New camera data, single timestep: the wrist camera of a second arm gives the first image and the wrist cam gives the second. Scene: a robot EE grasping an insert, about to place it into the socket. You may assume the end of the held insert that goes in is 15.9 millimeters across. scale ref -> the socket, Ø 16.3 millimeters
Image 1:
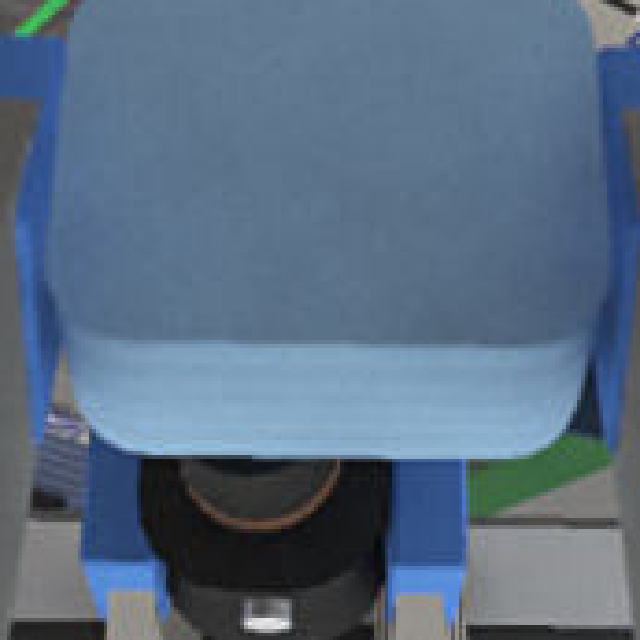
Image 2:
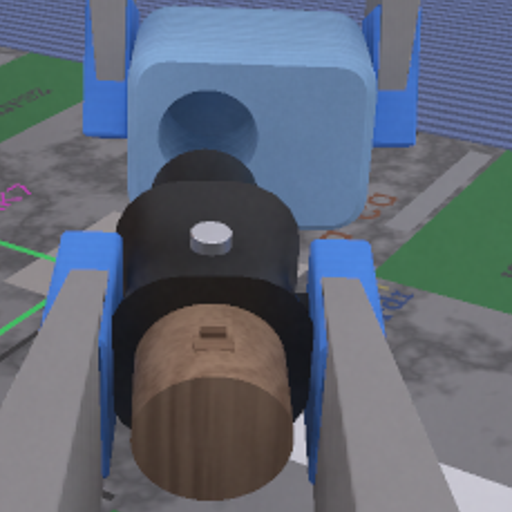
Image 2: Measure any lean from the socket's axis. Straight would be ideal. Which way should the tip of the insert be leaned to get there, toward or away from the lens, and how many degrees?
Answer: Away from the lens, 3.4°
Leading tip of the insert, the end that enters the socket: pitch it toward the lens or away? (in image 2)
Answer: Away
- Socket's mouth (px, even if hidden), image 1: [244, 297]
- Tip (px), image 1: [249, 395]
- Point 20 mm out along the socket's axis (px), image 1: [250, 394]
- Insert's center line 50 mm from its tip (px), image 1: [280, 548]
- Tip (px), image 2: [204, 194]
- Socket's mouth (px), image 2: [207, 137]
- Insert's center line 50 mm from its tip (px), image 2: [211, 417]
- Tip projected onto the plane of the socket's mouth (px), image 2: [207, 137]
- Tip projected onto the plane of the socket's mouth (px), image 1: [243, 296]
